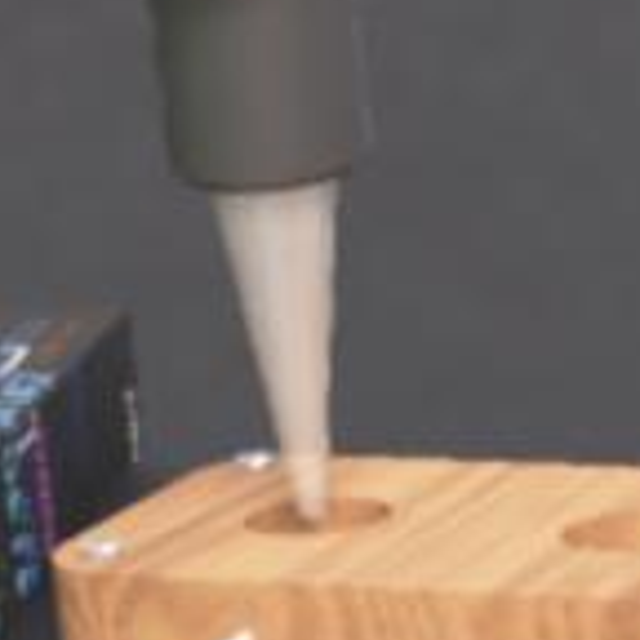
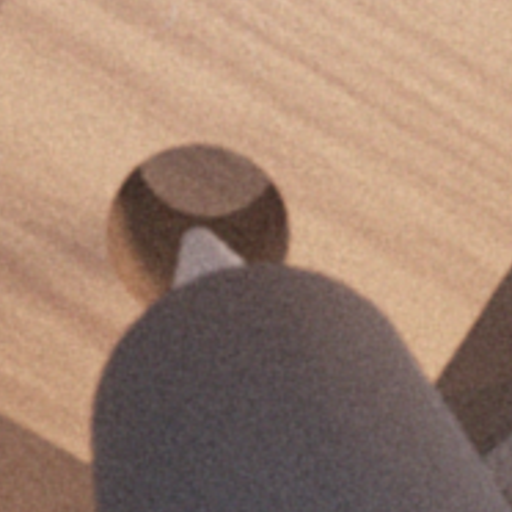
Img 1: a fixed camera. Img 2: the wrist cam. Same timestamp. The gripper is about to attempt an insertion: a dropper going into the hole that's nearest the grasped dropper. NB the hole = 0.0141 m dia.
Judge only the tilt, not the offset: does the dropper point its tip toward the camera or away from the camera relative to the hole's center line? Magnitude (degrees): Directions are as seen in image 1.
away, 7°
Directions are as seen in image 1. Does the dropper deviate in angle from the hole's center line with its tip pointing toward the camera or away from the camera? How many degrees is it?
away, 7°
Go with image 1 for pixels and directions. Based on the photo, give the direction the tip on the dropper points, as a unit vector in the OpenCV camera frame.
[0.07, 0.91, 0.42]
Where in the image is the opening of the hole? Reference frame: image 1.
[318, 516]
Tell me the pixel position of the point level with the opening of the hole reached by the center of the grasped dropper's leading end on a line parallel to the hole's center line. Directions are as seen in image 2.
[198, 242]
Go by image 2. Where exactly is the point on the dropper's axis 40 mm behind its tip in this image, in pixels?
[269, 458]
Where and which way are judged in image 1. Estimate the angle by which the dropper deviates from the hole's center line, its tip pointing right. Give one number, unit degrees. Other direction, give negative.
1
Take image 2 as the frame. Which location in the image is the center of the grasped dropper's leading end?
[198, 243]
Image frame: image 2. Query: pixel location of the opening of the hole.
[198, 234]
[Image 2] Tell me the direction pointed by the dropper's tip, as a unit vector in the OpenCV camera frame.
[-0.12, -0.25, 0.96]
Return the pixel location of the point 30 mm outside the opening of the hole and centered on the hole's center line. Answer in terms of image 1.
[289, 204]
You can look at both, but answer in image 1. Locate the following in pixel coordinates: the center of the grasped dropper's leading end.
[311, 513]
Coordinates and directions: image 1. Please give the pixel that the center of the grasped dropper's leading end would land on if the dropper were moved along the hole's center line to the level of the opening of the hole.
[311, 516]
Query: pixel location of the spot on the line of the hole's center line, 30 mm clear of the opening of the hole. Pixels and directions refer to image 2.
[183, 364]
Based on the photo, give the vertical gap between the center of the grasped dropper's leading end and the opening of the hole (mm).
0.3 mm
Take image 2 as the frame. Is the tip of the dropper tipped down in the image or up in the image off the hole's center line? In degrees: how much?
up, 2°
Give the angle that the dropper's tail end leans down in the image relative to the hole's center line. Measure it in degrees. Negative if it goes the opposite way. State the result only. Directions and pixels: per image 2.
2
